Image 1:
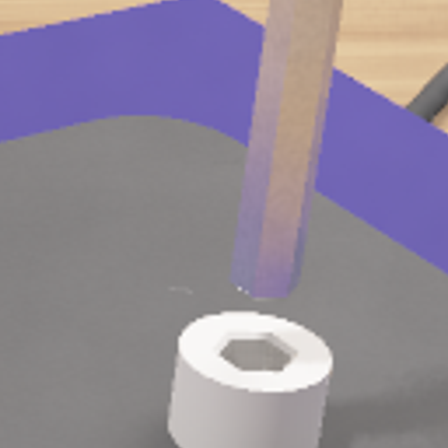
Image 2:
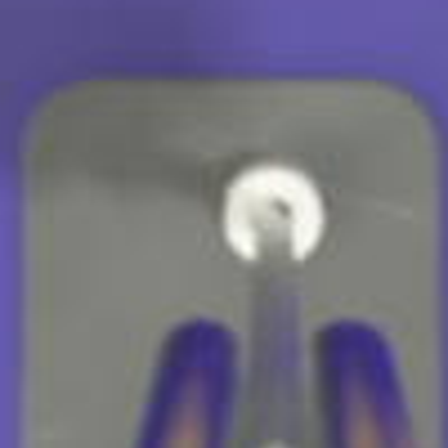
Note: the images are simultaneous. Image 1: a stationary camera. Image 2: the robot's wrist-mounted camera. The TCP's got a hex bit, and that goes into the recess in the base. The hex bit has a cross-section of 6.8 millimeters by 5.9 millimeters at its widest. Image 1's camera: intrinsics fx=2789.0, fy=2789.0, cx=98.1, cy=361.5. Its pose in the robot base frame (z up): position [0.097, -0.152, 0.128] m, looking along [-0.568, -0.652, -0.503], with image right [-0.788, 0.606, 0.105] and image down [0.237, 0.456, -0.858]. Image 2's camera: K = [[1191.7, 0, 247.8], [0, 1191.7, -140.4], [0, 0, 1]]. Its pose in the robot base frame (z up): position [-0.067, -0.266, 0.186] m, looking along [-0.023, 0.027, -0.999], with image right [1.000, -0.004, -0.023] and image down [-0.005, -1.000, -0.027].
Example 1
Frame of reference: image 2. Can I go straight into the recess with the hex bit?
Yes. It's lined up and straight, so guide it straight in.
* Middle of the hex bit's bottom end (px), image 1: (263, 285)
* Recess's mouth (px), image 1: (255, 351)
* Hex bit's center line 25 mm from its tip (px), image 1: (299, 44)
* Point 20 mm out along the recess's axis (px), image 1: (284, 165)
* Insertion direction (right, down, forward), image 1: [-0.10, 0.86, 0.50]
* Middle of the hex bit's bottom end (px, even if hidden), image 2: (274, 231)
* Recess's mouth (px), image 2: (273, 218)
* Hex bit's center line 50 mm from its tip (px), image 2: (274, 361)
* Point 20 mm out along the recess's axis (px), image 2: (272, 256)
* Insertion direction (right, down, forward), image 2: [0.02, 0.03, 1.00]
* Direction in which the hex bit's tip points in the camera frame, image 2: [0.02, 0.02, 1.00]
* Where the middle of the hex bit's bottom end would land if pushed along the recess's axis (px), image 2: (274, 218)
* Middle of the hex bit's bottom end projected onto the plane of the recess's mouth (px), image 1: (253, 351)

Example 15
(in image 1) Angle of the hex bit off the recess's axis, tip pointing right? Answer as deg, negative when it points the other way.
0

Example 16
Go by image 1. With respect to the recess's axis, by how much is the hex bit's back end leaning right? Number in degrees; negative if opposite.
0
